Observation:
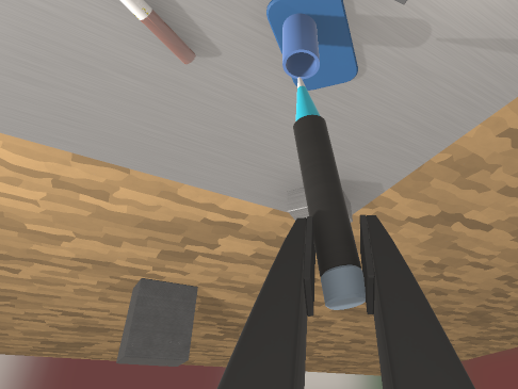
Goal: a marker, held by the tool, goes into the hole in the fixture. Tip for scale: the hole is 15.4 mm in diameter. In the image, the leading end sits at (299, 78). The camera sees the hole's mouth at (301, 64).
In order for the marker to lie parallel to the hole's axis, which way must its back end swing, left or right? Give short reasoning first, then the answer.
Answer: Leading end at (299, 78)
50 mm back along its center line: (316, 159)
If it were straight, that would be at (302, 158)
The difference has a component of 14.4 px right
At about 2.39 px/mm, that's 14.4 / 2.39 = 6.0 mm
Its back end leans asin(6.0 / 50) = 7° that way, so its leading end points left
Answer: Left
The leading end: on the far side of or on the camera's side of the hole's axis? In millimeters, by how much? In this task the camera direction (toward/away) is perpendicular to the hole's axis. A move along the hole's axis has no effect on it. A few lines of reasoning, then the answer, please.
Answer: Leading end at (299, 78), hole at (301, 64)
Gap along the axis ≈ 7.4 mm
Pushed straight in, it lands at (299, 68)
Its miss has a component of 3.3 px away from the camera
Scale that way ≈ 1.58 px/mm
Offset = 3.3 / 1.58 = 2.1 mm
Answer: Far side, 2.1 mm
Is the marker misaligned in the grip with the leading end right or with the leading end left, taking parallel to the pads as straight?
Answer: Left
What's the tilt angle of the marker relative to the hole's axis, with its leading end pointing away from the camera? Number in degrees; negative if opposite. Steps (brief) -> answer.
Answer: Leading end at (299, 78)
50 mm back along its center line: (316, 159)
If it were straight, that would be at (302, 158)
The difference has a component of 2.5 px away from the camera
At about 1.45 px/mm, that's 2.5 / 1.45 = 1.7 mm
Its back end leans asin(1.7 / 50) = 2° that way, so its leading end points towards the camera
Answer: -2
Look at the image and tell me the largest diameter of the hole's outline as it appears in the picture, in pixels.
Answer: 31 px
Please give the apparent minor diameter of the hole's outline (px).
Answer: 24 px
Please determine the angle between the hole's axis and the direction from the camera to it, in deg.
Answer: 39°
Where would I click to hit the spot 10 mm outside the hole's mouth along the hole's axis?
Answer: (301, 78)
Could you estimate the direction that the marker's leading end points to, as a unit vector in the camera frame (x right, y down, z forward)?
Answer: [-0.18, -0.81, 0.56]
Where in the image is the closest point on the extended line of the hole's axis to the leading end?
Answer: (301, 74)
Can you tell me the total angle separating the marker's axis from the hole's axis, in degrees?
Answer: 7°
